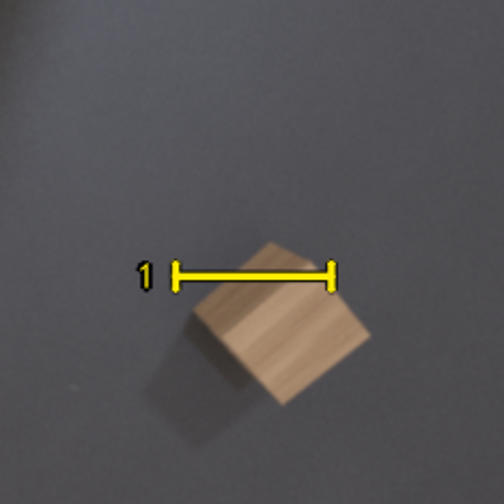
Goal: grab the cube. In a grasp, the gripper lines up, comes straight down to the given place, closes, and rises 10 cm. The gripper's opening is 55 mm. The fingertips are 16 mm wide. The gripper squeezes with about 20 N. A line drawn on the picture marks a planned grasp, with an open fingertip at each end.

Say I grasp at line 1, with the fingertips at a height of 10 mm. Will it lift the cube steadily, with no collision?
No.
